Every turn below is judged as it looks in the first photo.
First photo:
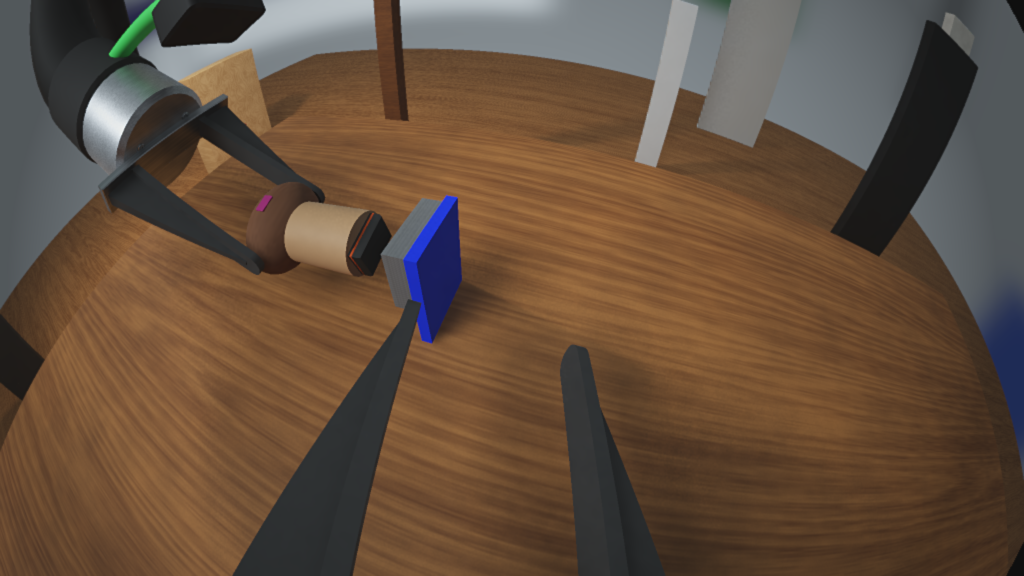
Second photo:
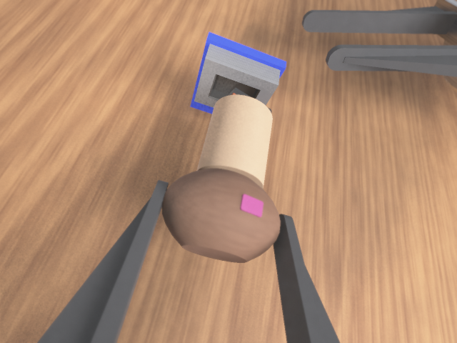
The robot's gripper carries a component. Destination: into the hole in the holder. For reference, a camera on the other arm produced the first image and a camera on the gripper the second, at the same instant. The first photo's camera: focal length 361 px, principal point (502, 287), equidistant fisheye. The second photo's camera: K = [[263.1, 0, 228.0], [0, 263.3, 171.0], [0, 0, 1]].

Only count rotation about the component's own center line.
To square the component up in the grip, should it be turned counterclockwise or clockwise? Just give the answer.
clockwise
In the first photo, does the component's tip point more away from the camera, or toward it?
toward
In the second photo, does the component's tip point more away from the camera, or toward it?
away
